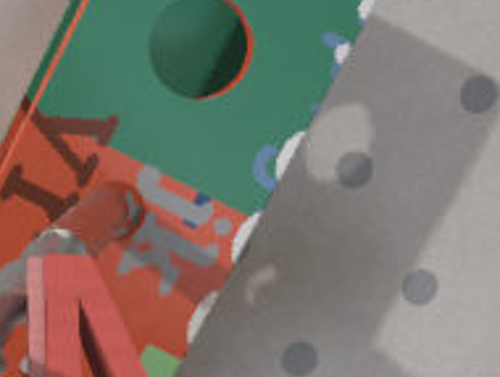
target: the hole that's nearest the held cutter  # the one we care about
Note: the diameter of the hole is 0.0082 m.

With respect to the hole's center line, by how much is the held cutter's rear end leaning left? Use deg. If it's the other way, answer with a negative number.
16
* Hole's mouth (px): (115, 211)
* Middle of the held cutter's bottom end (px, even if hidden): (106, 208)
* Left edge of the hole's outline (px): (85, 211)
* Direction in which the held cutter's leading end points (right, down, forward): [0.23, -0.19, 0.95]
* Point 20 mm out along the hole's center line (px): (138, 236)
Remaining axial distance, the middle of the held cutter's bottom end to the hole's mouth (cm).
Hard to tell from nearly end-on: about 0.00 to 1.30 cm. A side view would help.
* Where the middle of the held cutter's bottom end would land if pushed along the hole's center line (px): (104, 207)
